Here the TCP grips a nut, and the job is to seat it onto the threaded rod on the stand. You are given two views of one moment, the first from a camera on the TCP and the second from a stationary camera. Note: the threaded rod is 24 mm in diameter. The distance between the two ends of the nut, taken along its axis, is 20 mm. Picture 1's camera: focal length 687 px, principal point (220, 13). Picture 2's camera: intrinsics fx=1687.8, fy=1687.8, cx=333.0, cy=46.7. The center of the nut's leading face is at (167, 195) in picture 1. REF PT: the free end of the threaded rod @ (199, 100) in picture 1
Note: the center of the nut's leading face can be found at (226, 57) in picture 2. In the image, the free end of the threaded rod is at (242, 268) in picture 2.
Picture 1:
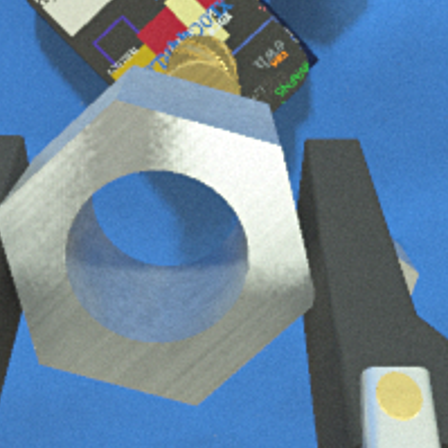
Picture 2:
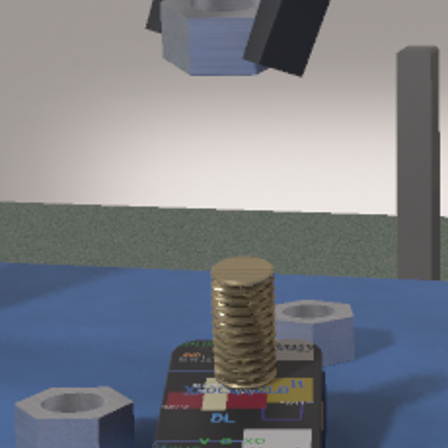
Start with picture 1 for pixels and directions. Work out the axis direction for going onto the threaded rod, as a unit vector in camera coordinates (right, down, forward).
[-0.01, -0.14, 0.99]
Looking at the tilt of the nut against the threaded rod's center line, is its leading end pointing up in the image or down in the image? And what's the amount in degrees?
0°
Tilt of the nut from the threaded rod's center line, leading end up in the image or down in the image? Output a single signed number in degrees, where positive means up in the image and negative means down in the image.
0
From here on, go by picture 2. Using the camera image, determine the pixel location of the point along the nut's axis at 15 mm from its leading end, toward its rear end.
(225, 16)
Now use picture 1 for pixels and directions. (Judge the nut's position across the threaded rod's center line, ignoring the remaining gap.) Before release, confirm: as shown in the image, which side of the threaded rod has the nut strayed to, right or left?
Left
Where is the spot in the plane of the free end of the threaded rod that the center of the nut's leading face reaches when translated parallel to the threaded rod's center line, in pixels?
(187, 74)
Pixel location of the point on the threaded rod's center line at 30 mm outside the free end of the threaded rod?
(196, 134)
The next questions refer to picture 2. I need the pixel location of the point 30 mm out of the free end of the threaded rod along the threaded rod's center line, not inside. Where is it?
(240, 193)
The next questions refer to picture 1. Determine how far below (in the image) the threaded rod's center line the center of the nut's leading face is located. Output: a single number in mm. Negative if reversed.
-7.6
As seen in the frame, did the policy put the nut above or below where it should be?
Above
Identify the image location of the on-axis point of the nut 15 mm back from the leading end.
(160, 238)
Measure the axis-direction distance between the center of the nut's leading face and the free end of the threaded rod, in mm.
84.0
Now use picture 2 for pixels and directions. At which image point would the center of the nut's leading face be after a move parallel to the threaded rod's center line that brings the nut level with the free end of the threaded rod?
(233, 278)
